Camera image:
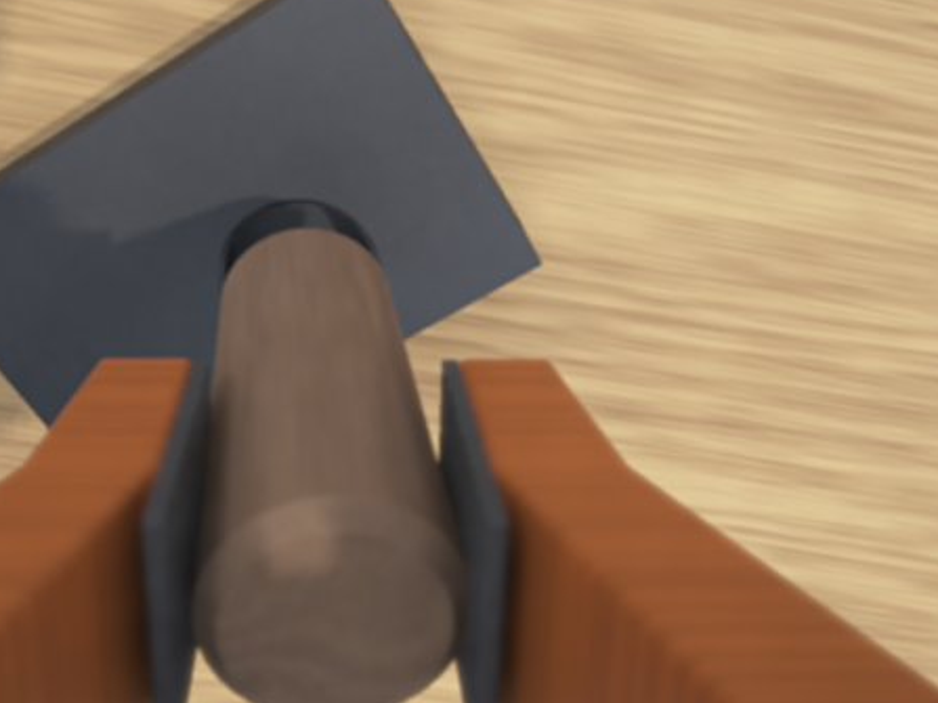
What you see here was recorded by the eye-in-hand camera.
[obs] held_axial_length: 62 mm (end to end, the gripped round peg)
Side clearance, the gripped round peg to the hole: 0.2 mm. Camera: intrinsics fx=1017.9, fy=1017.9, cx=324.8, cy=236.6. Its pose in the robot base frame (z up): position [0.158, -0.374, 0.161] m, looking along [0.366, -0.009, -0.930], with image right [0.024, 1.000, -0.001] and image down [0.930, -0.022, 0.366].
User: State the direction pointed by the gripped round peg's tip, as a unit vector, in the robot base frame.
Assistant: [0.00, -0.06, -1.00]
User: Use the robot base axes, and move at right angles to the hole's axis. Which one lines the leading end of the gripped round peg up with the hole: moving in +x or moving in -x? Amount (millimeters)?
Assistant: +x, 4.2 mm
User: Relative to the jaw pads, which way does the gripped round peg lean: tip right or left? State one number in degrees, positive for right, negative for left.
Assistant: -3
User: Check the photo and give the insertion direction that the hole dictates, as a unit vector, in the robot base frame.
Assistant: [0.00, 0.00, -1.00]
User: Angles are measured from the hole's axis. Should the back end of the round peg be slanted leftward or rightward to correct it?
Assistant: It should be slanted leftward.
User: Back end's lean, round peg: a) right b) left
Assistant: a
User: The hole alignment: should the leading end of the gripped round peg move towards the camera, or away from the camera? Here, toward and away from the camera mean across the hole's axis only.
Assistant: Away
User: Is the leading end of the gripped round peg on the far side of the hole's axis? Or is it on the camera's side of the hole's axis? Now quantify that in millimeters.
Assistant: Camera's side, 4.3 mm
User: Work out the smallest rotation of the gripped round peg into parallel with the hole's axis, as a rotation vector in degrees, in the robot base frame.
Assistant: [3, 0, 0]
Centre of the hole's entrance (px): [299, 276]
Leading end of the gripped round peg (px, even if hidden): [305, 301]
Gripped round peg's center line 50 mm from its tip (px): [326, 536]
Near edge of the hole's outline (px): [302, 205]
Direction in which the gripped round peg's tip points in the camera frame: [-0.06, -0.36, 0.93]
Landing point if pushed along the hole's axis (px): [307, 251]
